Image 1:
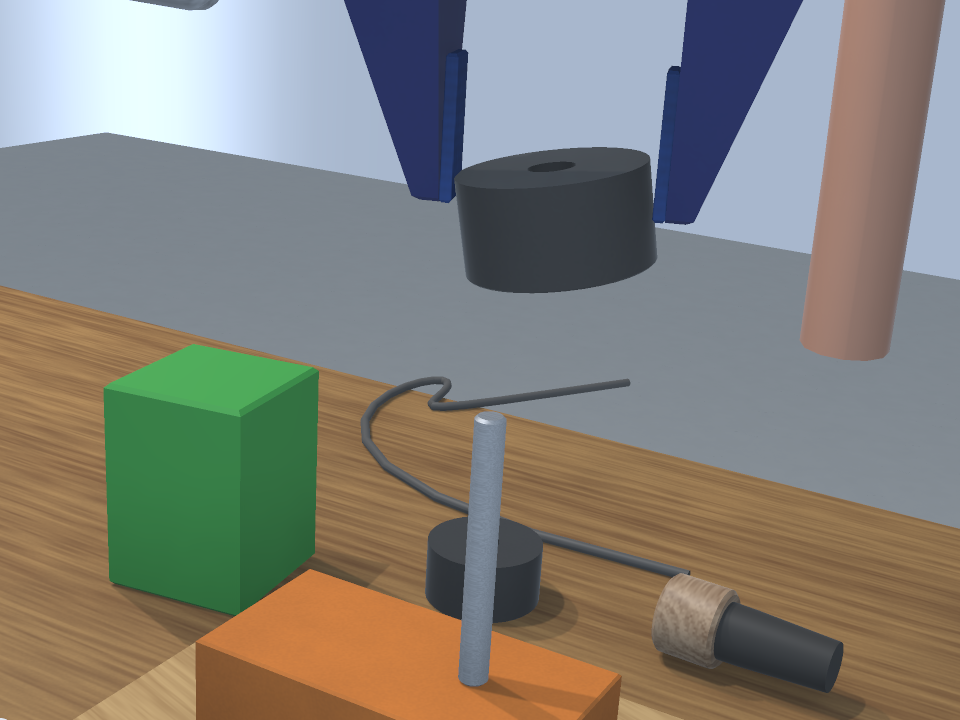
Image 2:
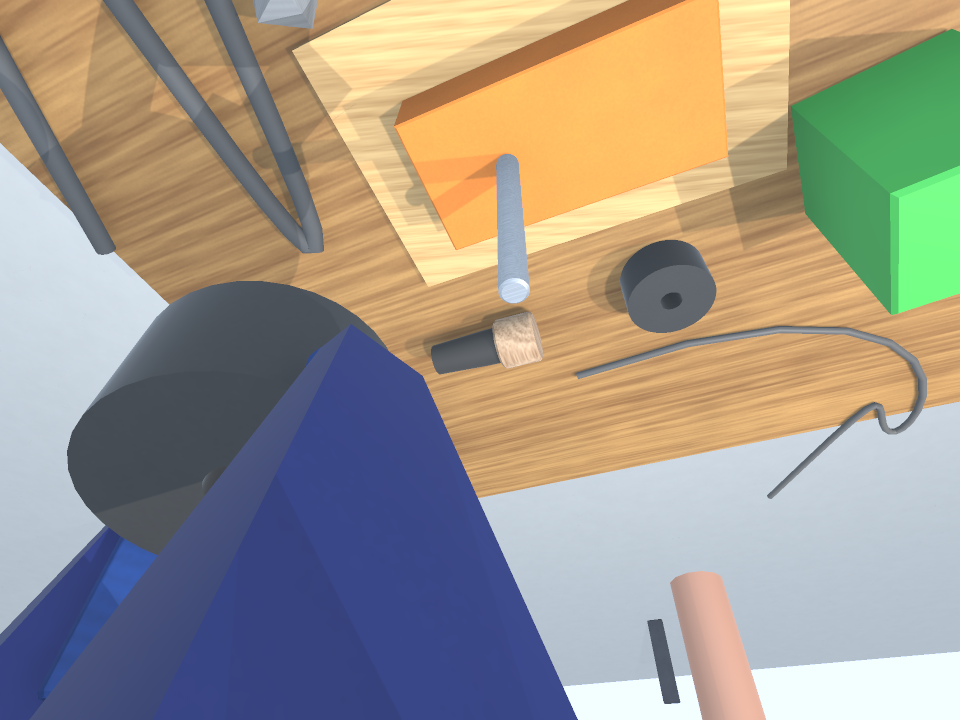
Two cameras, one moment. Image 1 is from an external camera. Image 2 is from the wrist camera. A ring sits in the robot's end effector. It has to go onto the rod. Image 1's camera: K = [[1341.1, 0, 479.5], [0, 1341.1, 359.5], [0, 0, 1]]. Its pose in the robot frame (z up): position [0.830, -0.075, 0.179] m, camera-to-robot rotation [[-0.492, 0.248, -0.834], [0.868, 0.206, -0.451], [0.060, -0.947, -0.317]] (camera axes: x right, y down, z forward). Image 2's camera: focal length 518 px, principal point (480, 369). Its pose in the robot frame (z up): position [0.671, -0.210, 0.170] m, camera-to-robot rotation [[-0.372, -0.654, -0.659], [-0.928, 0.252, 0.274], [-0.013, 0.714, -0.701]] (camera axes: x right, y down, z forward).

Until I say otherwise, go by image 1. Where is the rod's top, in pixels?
(490, 415)
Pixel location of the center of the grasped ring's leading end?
(561, 265)
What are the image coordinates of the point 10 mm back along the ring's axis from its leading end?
(555, 206)
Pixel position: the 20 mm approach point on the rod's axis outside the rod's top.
(497, 319)
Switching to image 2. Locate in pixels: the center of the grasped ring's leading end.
(277, 389)
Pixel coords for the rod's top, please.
(514, 293)
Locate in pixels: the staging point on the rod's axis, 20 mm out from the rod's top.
(517, 362)
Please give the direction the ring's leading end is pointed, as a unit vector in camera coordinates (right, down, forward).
[-0.09, -0.61, 0.79]
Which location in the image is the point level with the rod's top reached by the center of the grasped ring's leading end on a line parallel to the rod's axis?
(340, 227)
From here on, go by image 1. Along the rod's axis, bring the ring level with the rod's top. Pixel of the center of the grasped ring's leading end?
(542, 489)
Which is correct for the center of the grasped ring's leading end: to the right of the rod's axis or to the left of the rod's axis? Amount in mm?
Right, 10.6 mm
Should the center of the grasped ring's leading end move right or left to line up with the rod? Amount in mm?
Left, 10.6 mm
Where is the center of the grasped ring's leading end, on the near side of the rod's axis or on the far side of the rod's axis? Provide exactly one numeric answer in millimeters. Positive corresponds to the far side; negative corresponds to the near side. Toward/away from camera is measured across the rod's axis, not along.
-34.0
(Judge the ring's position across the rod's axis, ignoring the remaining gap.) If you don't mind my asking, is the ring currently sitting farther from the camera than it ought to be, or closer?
closer
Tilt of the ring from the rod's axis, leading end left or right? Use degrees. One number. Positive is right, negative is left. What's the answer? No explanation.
10
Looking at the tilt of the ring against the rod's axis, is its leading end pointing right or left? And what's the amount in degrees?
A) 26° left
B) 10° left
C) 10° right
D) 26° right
C
